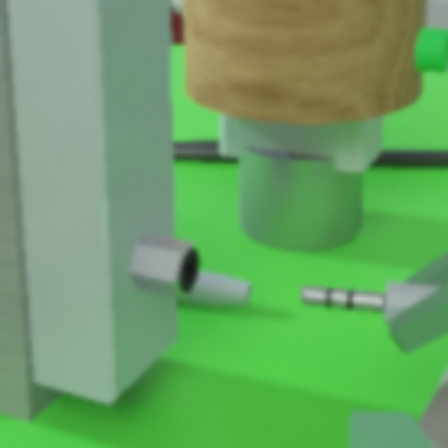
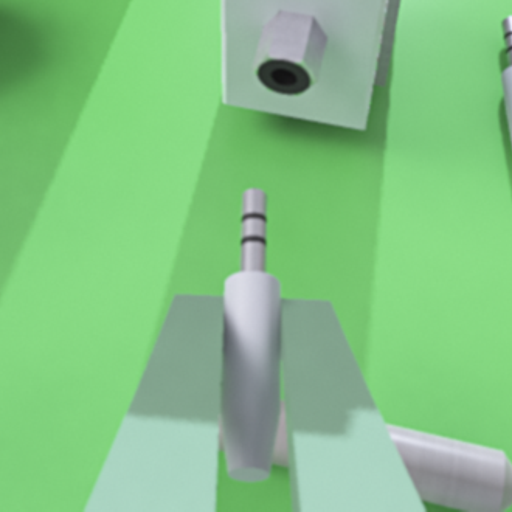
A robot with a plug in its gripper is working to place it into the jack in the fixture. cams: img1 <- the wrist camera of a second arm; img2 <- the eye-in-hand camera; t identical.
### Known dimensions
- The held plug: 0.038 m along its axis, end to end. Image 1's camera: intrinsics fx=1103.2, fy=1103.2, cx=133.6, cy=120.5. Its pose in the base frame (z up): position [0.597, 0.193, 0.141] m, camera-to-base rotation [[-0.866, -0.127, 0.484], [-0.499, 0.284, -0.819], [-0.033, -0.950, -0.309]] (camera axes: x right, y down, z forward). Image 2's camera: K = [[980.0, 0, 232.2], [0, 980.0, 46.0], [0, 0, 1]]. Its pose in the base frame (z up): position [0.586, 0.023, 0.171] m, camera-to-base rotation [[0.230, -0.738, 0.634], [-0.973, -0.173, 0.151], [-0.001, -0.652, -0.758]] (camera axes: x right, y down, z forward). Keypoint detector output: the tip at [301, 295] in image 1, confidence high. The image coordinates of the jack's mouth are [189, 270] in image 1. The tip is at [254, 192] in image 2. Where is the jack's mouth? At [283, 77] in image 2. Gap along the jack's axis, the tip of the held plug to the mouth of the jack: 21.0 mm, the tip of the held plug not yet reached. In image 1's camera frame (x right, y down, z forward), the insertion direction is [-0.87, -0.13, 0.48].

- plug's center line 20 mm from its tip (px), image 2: [251, 328]
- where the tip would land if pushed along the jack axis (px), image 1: [189, 270]
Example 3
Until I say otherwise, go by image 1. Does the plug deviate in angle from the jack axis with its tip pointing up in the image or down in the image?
down
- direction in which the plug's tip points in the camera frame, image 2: [0.03, -0.75, 0.67]
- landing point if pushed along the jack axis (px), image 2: [284, 77]
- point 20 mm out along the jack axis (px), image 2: [255, 186]
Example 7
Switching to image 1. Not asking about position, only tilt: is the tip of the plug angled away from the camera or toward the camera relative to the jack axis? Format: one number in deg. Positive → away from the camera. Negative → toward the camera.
-9
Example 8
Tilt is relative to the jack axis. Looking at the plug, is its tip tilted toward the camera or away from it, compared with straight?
toward
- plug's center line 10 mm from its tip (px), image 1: [362, 301]
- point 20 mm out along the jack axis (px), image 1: [295, 293]
